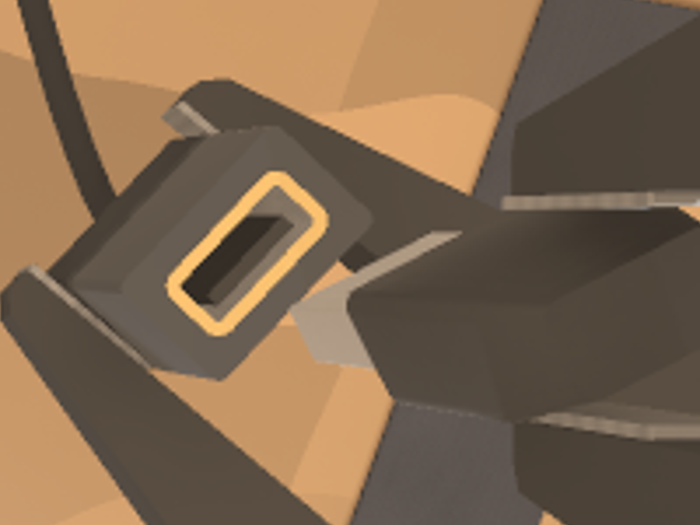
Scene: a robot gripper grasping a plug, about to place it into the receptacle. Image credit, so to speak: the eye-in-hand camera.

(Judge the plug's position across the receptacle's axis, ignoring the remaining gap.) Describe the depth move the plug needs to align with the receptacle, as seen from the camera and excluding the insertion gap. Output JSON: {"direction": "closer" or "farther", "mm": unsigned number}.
{"direction": "farther", "mm": 3.3}
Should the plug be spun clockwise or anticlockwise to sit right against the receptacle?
anticlockwise
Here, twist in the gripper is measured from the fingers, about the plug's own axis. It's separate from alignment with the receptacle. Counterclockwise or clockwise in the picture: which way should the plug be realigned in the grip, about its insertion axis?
clockwise
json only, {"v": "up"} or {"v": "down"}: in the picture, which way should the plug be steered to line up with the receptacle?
{"v": "up"}
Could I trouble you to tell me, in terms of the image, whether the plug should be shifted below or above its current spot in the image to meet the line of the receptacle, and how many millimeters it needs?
Above, 3.0 mm
